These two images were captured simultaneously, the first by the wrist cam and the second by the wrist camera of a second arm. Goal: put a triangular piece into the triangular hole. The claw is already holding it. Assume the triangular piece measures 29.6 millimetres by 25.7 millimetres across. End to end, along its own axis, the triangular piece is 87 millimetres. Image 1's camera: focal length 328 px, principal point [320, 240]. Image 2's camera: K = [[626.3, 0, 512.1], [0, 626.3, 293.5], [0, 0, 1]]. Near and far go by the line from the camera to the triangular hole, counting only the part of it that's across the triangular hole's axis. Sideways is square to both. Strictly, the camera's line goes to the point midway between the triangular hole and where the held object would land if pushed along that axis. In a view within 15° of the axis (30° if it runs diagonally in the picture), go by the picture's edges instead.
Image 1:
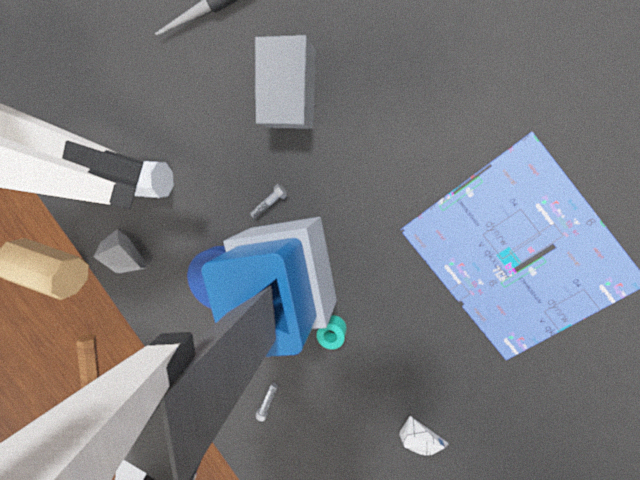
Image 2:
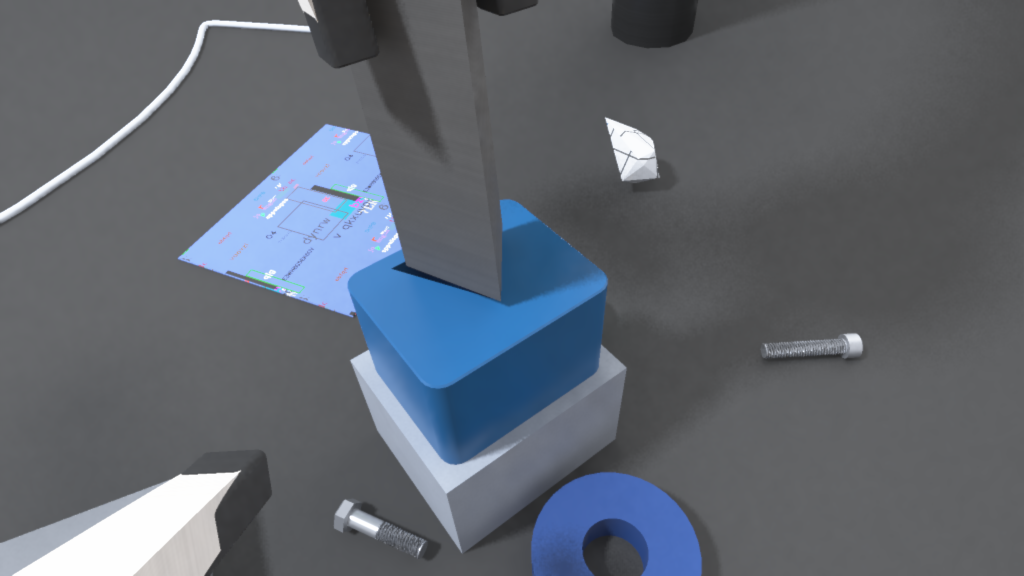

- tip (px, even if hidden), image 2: [470, 264]
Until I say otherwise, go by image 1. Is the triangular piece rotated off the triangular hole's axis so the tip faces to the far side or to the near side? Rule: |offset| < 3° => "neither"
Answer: neither
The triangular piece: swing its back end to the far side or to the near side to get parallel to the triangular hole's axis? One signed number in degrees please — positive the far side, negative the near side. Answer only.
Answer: 2
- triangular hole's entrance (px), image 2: [458, 261]
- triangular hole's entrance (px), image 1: [266, 308]
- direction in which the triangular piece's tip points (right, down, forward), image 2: [0.08, 0.68, 0.73]
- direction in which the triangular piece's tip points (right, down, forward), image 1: [0.18, -0.20, 0.96]
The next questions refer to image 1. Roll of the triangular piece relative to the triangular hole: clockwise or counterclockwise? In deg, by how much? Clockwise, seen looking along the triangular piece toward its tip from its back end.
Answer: 7° clockwise
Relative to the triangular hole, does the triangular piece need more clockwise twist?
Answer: No.
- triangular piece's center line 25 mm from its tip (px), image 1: [238, 335]
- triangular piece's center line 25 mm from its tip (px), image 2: [456, 189]
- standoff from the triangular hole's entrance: 1.7 mm
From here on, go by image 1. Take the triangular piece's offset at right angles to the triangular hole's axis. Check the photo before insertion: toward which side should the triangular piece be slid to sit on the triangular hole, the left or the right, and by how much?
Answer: The right, 2.1 mm
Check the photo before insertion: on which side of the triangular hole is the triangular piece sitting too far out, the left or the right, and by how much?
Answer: The left, 2.1 mm
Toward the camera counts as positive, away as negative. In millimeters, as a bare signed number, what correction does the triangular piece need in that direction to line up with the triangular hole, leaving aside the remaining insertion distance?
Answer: 4.0
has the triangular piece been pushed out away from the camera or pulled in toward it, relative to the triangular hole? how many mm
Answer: pushed out away from the camera, 4.0 mm
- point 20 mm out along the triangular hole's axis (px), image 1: [251, 326]
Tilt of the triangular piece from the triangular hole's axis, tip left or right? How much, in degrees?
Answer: 0°
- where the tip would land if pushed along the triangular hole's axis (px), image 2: [470, 268]
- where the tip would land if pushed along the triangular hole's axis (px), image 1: [259, 310]
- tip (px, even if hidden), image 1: [258, 312]
